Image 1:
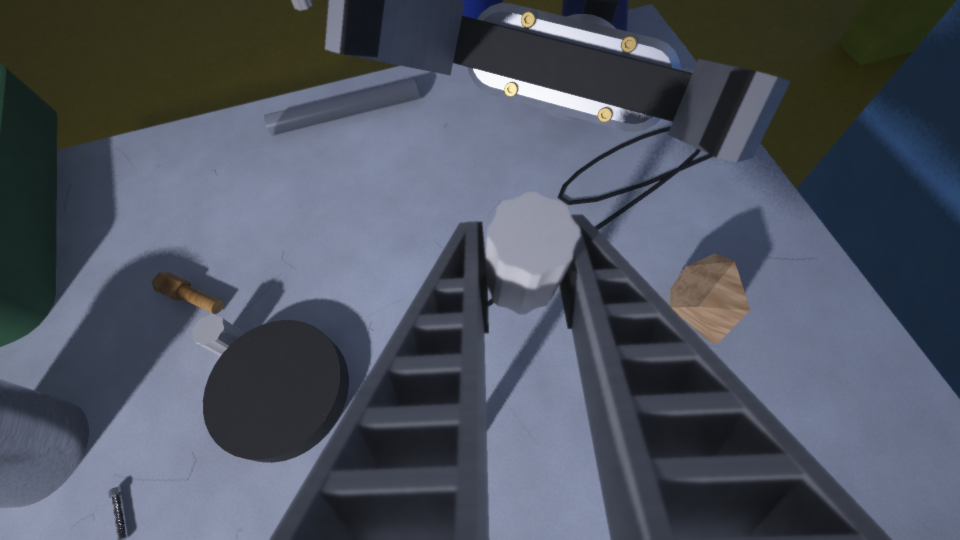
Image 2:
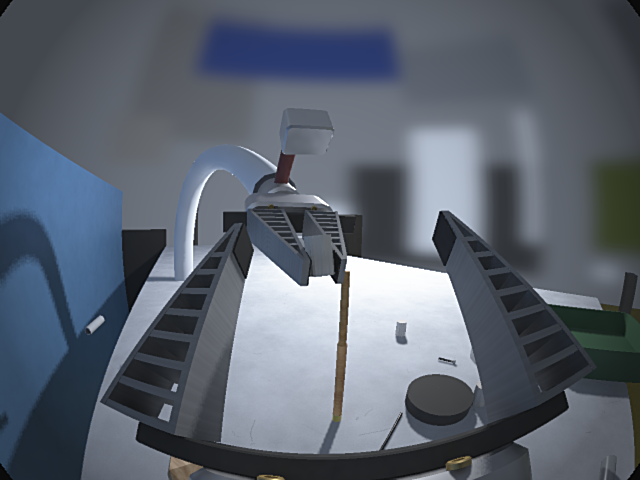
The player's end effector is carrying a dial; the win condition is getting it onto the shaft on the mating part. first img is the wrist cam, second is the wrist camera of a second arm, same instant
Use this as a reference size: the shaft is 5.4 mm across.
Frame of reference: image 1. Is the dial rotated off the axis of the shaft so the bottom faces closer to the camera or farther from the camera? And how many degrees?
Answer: 6.7 deg farther

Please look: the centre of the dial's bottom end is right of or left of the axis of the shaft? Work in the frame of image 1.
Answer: right

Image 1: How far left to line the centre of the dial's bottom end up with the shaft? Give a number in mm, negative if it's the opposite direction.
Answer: 22

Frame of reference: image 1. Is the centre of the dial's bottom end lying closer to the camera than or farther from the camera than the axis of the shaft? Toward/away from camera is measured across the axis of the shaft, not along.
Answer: farther

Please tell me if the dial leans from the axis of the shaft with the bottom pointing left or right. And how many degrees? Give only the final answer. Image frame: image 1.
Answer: 3.9 deg left

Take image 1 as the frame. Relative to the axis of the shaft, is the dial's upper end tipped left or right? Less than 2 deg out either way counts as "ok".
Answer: right

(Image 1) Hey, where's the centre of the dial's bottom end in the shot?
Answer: [520, 279]

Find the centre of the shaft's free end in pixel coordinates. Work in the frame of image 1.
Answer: [420, 342]

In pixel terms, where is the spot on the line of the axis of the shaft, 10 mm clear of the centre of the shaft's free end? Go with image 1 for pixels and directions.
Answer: [409, 323]

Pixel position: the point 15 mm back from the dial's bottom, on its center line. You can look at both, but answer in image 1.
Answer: [529, 247]

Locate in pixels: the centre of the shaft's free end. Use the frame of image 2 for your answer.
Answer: [345, 271]

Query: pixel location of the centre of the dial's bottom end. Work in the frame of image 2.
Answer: [321, 274]

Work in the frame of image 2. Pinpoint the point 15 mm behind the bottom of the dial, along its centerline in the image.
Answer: [318, 246]

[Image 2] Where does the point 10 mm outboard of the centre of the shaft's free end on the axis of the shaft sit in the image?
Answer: [346, 254]

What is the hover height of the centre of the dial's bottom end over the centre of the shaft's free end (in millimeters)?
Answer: 1

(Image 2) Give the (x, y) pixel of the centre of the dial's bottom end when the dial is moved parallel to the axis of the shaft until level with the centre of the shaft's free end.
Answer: [321, 277]

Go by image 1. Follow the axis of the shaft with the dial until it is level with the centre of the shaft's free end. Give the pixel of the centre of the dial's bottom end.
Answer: [520, 281]

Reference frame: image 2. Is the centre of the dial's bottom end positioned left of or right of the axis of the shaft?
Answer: left

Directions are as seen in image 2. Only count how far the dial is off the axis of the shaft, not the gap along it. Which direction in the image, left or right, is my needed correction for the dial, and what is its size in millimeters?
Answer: Right, 14 mm
